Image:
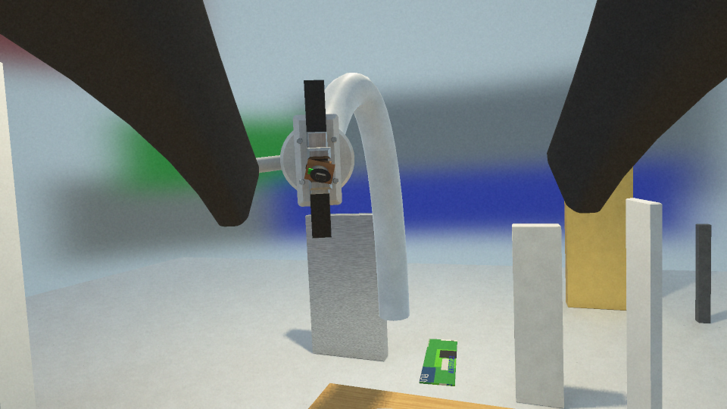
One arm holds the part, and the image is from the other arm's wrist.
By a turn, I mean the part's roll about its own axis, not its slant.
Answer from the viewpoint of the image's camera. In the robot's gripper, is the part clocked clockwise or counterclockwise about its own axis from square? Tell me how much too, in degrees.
Clockwise, 14.4°

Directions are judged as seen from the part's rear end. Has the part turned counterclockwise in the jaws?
Yes

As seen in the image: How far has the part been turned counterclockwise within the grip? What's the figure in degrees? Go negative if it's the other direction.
-14.4

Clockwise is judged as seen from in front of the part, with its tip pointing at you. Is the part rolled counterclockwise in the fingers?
No
